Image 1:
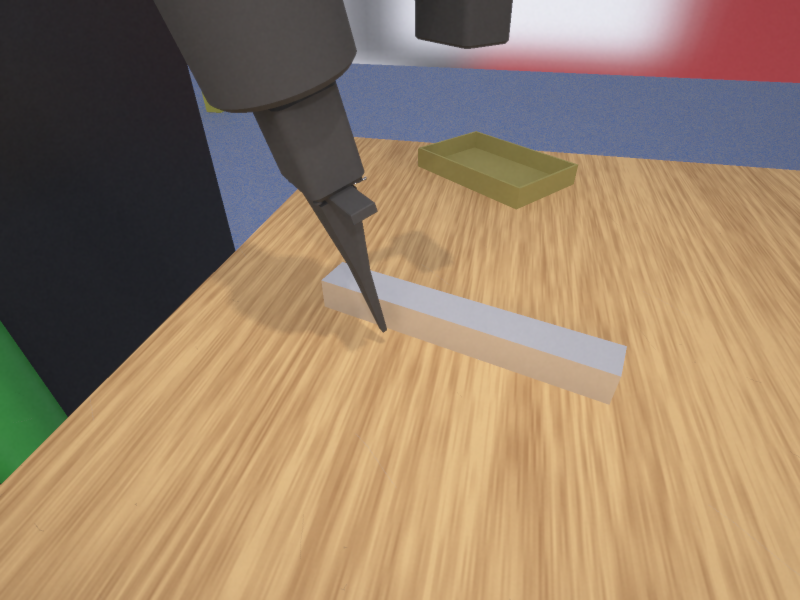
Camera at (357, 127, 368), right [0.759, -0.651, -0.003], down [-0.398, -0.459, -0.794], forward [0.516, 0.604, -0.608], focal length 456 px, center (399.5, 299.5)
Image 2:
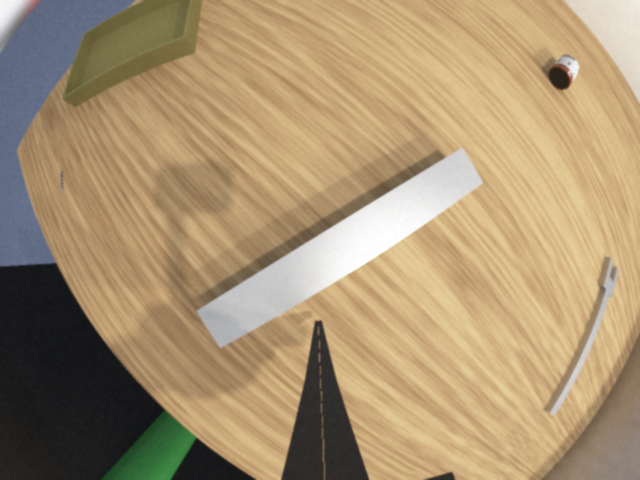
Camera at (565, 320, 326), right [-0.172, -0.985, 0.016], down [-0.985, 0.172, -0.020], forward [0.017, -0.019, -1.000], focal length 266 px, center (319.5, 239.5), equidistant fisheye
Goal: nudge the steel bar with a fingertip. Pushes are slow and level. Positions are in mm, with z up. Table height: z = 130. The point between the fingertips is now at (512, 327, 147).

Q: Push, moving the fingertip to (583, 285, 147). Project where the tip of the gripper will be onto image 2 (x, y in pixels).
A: (361, 211)

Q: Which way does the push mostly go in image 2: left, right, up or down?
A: up

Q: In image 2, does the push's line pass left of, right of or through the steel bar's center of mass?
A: Through it

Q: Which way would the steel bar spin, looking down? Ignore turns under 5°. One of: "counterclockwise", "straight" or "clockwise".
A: straight

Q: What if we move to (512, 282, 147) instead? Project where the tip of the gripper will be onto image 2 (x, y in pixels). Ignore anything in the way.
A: (382, 310)
